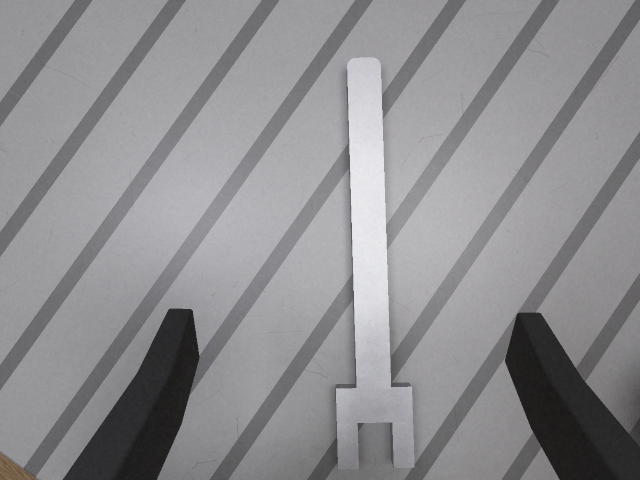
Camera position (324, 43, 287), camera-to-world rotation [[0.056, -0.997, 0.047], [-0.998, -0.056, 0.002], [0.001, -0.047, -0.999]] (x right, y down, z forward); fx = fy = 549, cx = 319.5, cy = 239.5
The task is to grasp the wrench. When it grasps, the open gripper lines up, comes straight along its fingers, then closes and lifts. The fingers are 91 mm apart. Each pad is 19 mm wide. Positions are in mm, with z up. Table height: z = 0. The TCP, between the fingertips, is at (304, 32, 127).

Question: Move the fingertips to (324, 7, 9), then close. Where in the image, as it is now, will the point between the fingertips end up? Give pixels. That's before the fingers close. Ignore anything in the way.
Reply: (390, 269)

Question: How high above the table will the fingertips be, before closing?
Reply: 9 mm

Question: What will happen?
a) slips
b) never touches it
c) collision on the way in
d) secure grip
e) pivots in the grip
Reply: d

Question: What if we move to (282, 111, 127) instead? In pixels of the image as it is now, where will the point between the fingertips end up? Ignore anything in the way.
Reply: (77, 399)

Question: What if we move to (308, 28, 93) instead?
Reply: (360, 312)

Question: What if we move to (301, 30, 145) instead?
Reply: (363, 360)

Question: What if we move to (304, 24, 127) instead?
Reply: (380, 338)

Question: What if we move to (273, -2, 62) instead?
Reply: (423, 396)

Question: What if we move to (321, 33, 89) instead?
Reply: (348, 274)

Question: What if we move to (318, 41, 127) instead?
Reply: (325, 287)

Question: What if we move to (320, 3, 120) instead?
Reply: (451, 286)
